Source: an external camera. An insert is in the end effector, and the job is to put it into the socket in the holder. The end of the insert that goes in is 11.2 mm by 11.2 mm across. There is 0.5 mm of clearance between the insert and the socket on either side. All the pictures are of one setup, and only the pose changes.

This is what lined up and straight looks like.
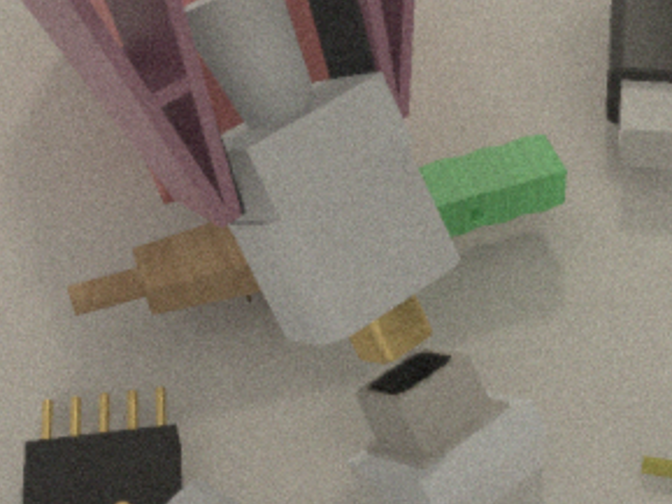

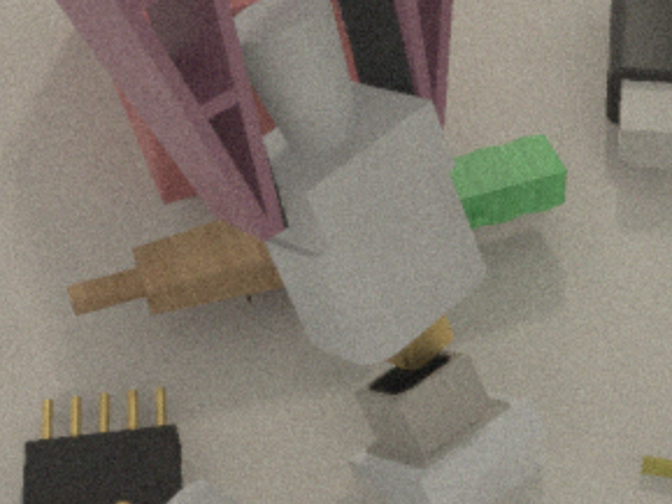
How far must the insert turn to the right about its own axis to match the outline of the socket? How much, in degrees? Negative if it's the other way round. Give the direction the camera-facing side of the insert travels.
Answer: -2

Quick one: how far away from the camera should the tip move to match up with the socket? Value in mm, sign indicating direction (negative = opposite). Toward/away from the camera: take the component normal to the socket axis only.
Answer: -4

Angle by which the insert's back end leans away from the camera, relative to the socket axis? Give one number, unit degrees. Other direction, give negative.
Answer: -15

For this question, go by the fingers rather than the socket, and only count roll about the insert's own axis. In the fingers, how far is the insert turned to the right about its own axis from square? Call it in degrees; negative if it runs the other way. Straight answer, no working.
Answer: 1

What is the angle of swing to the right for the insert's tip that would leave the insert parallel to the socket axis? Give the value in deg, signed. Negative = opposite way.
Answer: 2

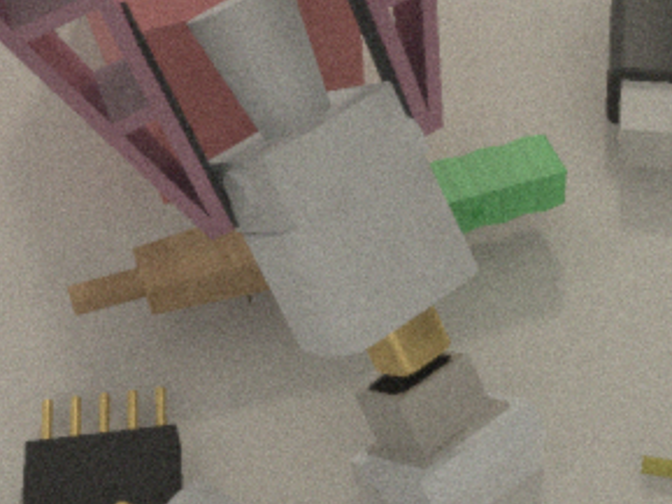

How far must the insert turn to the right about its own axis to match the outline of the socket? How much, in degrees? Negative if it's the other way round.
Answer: -1

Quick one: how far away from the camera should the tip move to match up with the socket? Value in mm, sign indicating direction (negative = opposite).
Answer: 5

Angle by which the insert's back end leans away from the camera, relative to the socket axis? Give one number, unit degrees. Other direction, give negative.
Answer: 1

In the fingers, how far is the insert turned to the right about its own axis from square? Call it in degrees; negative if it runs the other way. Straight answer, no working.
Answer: 23

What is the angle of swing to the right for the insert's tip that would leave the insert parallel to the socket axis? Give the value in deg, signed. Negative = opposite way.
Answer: 0

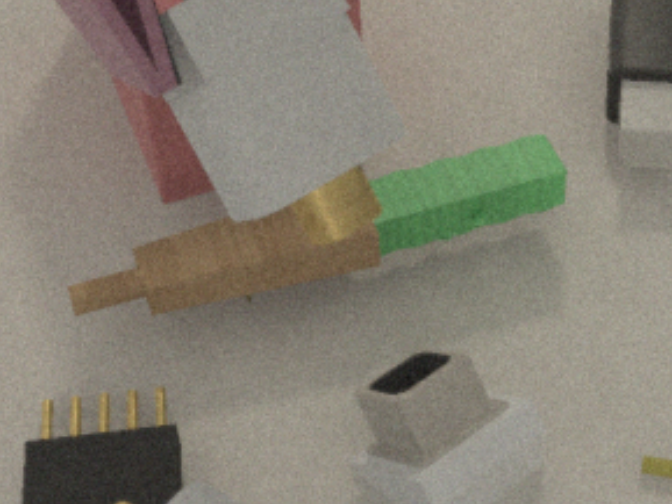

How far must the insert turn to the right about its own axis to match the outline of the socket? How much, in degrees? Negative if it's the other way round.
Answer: 4

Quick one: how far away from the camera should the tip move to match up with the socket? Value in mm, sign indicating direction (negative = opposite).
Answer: 2

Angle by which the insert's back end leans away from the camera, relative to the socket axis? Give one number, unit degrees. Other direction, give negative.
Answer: 5

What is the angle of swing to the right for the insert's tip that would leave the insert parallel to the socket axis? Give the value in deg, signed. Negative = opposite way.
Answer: -2

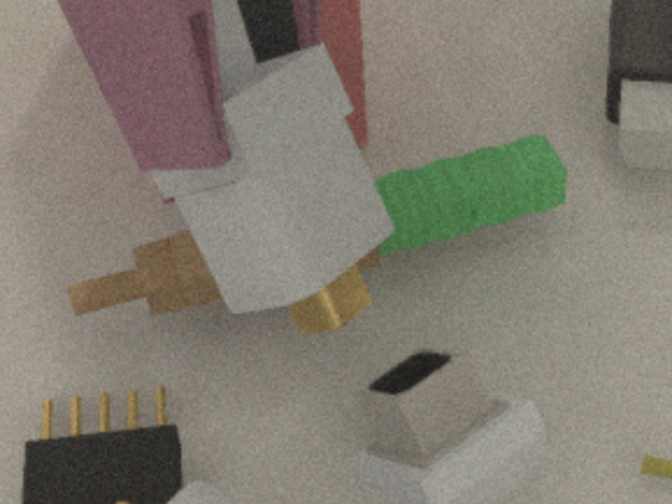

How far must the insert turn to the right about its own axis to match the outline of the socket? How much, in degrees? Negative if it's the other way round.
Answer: -19

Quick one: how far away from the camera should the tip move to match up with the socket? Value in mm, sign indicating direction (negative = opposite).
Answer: -9

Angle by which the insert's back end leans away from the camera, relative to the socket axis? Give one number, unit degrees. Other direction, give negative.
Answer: 0

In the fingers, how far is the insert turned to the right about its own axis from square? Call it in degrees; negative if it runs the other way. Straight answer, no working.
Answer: -16

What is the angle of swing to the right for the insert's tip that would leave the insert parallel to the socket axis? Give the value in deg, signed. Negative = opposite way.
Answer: 1

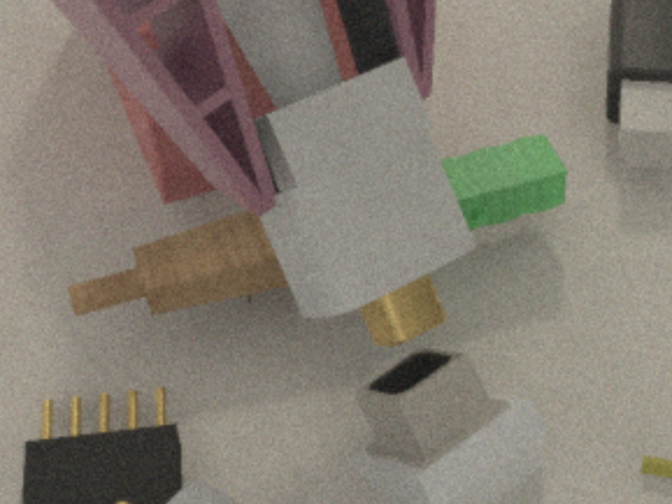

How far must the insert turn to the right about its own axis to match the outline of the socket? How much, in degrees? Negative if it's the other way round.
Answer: 2

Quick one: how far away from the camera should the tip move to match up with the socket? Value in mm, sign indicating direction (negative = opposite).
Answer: -5

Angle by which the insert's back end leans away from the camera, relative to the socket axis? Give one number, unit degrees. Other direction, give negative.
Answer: 8

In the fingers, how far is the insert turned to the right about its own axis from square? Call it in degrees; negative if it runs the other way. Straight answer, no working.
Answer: 1

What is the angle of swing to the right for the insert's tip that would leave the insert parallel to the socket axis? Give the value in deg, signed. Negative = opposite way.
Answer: 3

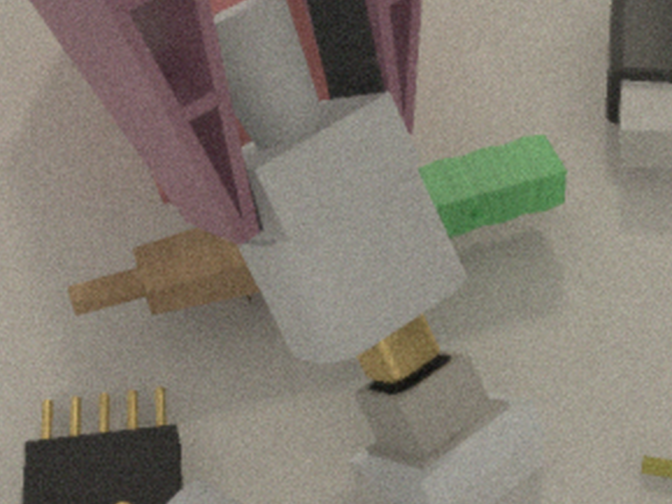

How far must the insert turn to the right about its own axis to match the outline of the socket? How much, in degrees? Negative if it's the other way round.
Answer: 0

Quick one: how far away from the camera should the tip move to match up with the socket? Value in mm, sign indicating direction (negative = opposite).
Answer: 0

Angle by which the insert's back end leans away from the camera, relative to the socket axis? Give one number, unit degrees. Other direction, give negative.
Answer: 0

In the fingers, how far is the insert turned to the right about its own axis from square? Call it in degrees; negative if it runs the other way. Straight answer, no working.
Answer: -7

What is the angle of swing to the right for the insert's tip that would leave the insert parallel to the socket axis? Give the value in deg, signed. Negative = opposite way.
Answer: 0
